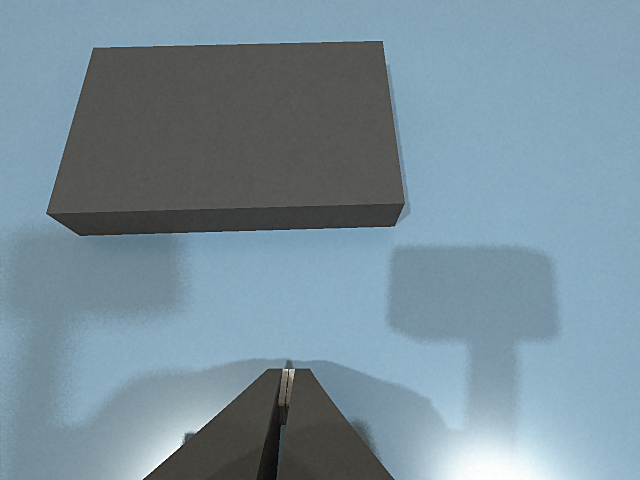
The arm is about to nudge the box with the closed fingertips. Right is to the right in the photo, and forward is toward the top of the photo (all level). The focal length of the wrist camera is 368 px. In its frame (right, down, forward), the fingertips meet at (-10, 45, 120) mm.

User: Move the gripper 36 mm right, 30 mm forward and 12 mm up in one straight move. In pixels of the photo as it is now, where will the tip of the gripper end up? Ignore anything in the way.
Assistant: (400, 280)

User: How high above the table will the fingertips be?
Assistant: 23 mm

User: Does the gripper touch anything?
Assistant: No.
